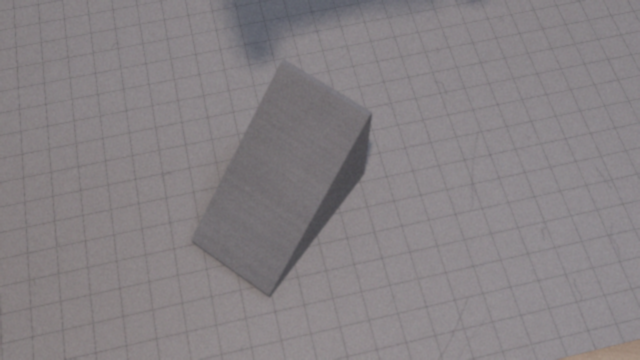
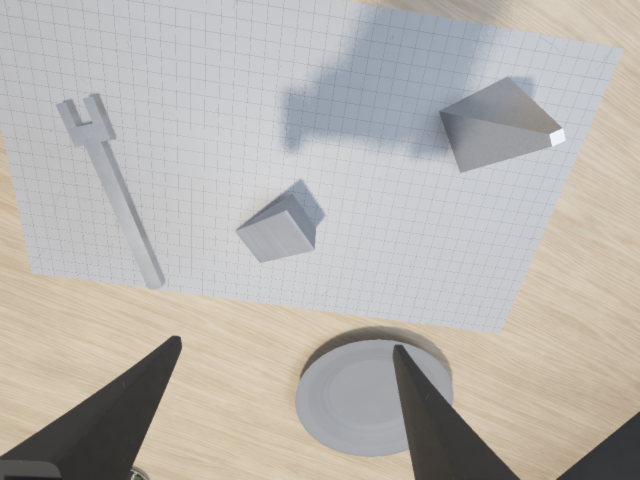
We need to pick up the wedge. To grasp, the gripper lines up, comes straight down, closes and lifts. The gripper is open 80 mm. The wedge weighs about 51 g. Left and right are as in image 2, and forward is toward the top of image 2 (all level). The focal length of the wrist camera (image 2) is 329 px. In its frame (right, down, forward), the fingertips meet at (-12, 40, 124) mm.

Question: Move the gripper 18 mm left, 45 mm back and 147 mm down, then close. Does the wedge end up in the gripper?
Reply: No.

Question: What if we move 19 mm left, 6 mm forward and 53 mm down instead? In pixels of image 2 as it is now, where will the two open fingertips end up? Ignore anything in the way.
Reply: (183, 264) and (337, 270)

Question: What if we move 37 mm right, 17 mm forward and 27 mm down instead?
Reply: (284, 270) and (469, 278)

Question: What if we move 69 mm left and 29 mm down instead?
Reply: (58, 298) and (231, 305)
